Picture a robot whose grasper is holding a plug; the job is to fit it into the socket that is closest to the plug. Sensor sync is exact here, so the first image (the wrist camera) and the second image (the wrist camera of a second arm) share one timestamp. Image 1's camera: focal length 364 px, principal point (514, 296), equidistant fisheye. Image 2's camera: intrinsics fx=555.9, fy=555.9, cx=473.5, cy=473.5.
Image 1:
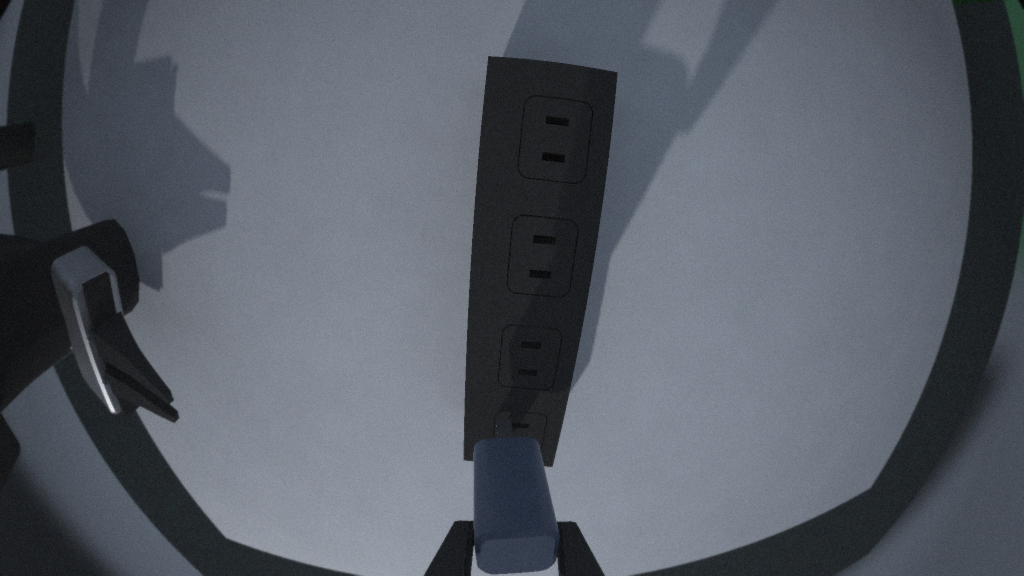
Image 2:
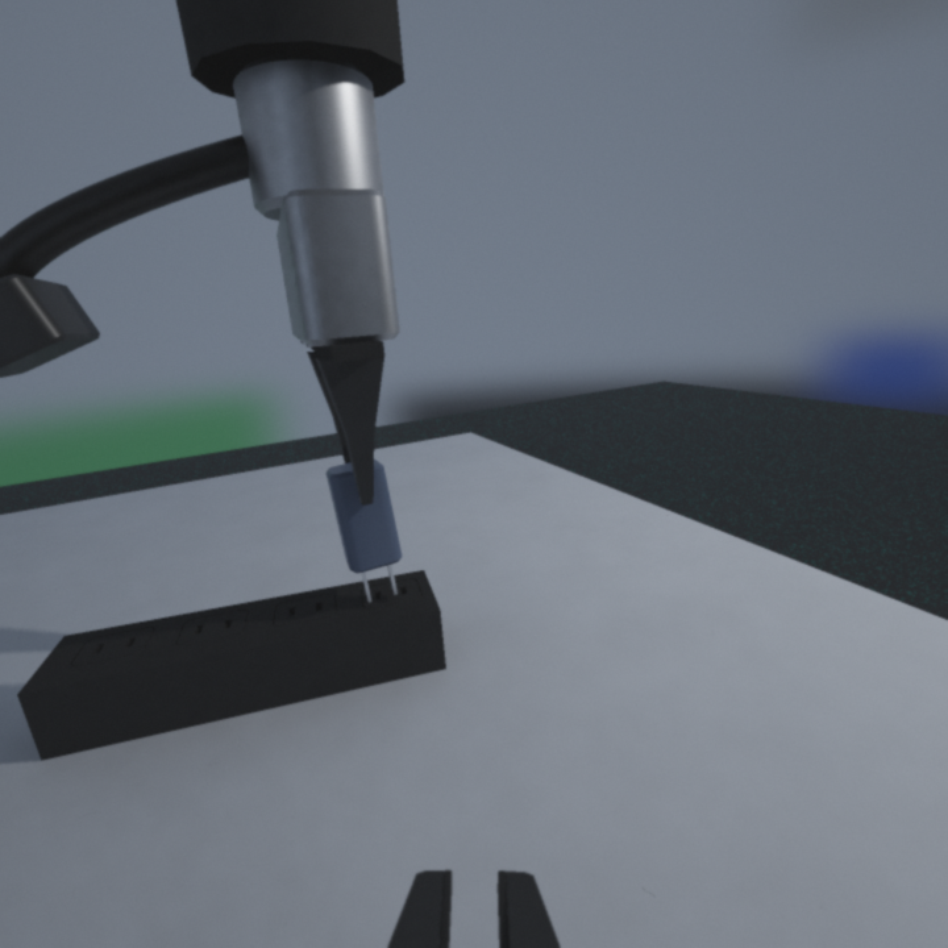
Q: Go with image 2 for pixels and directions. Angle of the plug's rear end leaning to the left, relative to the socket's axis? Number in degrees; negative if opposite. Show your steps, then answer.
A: Tip at (382, 596)
30 mm back along its center line: (369, 538)
If it were straight, that would be at (374, 539)
The difference has a component of 5.0 px to the left
At about 2.16 px/mm, that's 5.0 / 2.16 = 2.3 mm
Its rear end leans asin(2.3 / 30) = 4° that way, so its tip points to the right
Answer: 4
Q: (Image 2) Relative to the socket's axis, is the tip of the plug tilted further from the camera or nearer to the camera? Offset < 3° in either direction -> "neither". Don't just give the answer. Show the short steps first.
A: Tip at (382, 596)
30 mm back along its center line: (369, 538)
If it were straight, that would be at (374, 539)
The difference has a component of 2.1 px further from the camera
At about 0.81 px/mm, that's 2.1 / 0.81 = 2.6 mm
Its rear end leans asin(2.6 / 30) = 5° that way, so its tip points nearer to the camera
Answer: nearer
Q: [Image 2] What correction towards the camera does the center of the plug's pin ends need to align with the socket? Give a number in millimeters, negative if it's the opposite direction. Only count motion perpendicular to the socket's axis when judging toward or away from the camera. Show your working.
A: Image 2: tip at (382, 596), socket at (391, 592)
Image 1: tip at (503, 430), socket at (518, 435)
Let g be the gap along the axis, d the offset away from image 2's camera, and s the offset to the right in image 2
s ≈ -4.5 mm
In image 2 it looks -1.1 mm out along the axis: 0.88 g + 0.47 d = -1.1
In image 1 it looks -6.6 mm across the axis (right is positive): 0.99 d - 0.15 s = -6.6
Solving: g = 2.7 mm, d = -7.3 mm
Answer: -7.3
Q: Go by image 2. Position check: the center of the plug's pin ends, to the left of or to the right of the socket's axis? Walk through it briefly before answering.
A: Tip at (382, 596), socket at (391, 592)
Gap along the axis ≈ 2.7 mm
Pushed straight in, it lands at (382, 601)
Its miss has a component of 9.3 px to the left
Scale that way ≈ 2.06 px/mm
Offset = 9.3 / 2.06 = 4.5 mm
Answer: left
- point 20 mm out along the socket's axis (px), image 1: (518, 467)
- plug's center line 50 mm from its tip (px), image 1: (513, 519)
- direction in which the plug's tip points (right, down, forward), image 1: [-0.09, -0.30, 0.95]
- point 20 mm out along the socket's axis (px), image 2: (386, 556)
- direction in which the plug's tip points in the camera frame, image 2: [0.16, 0.96, 0.22]
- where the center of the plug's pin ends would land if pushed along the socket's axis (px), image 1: (503, 426)
